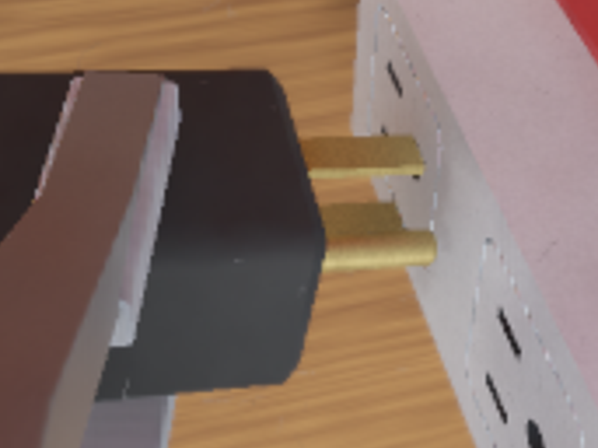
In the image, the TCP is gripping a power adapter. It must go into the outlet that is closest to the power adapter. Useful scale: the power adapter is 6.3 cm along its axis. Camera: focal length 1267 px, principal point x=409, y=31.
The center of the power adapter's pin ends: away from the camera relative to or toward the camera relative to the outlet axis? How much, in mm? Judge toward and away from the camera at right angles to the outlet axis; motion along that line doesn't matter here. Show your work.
Tip at x=420, y=214, outlet at x=401, y=134
Gap along the axis ≈ 2.3 mm
Pushed straight in, it lands at x=436, y=211
Its miss has a component of 21.5 px toward the camera
Scale that way ≈ 1.91 px/mm
Offset = 21.5 / 1.91 = 11.3 mm
=> Toward, 11.3 mm

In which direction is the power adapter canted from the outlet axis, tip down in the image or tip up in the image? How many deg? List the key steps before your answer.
Tip at x=420, y=214
30 mm back along its center line: x=198, y=226
If it were straight, that would be at x=198, y=253
The difference has a component of 27.4 px up in the image
At about 7.89 px/mm, that's 27.4 / 7.89 = 3.5 mm
Its back end leans asin(3.5 / 30) = 7° that way, so its tip points down in the image
=> Down, 7°

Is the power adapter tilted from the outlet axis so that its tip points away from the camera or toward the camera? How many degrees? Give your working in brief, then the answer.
If it were straight, the power adapter would be seen about 75° from end-on
It's seen about 70° from end-on
Its back end leans 75 - 70 = 5° toward the camera, so its tip points away from the camera
=> Away, 5°
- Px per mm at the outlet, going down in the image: 6.9
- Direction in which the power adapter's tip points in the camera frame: [0.94, 0.00, 0.33]
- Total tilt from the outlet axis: 8°
